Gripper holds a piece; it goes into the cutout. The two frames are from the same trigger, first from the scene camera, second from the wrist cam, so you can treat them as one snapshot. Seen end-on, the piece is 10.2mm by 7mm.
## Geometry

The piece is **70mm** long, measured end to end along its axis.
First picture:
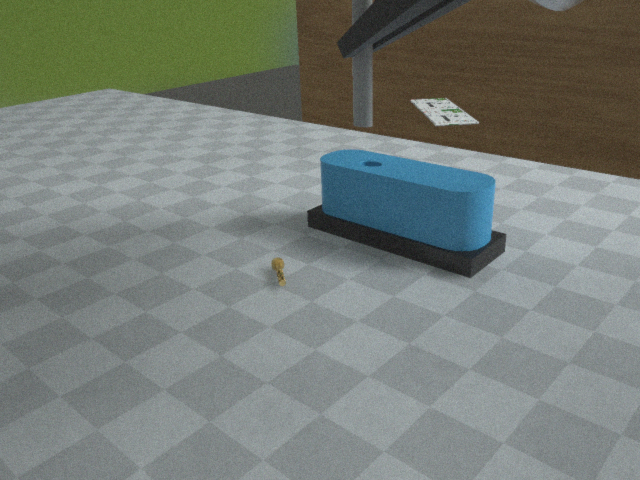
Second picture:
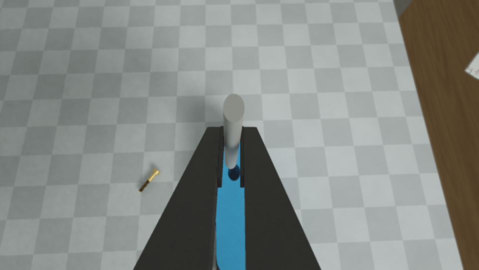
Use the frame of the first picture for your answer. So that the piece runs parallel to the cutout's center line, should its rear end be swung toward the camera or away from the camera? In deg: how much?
toward, 2 degrees
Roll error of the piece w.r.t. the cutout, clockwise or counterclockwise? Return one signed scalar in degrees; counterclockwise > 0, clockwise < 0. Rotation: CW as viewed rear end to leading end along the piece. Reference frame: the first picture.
-2
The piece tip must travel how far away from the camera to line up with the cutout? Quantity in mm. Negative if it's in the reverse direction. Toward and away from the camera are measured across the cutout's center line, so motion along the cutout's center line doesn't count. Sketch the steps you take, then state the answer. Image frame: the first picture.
Leading end at (362, 125), cutout at (370, 163)
Gap along the axis ≈ 18.4 mm
Pushed straight in, it lands at (363, 163)
Its miss has a component of 0.5 px away from the camera
Scale that way ≈ 0.62 px/mm
Offset = 0.5 / 0.62 = 0.8 mm
Final answer: -0.8
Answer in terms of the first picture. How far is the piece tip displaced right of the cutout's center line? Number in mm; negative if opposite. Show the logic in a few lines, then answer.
Leading end at (362, 125), cutout at (370, 163)
Gap along the axis ≈ 18.4 mm
Pushed straight in, it lands at (363, 163)
Its miss has a component of 7.6 px left
Scale that way ≈ 2.08 px/mm
Offset = 7.6 / 2.08 = 3.7 mm
Final answer: -3.7
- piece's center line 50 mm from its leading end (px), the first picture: (362, 11)
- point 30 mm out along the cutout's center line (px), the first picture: (370, 100)
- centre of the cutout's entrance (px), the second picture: (233, 171)
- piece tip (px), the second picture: (230, 160)
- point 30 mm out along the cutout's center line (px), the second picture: (233, 161)
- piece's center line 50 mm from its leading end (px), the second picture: (232, 129)
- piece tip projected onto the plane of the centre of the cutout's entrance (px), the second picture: (231, 166)
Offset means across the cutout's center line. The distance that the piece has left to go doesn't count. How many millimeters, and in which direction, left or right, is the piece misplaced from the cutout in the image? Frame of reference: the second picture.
1.7 mm, left
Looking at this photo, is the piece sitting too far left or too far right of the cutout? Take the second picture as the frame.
It's sitting too far left.
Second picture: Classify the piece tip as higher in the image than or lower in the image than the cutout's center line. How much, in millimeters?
higher, 3.3 mm
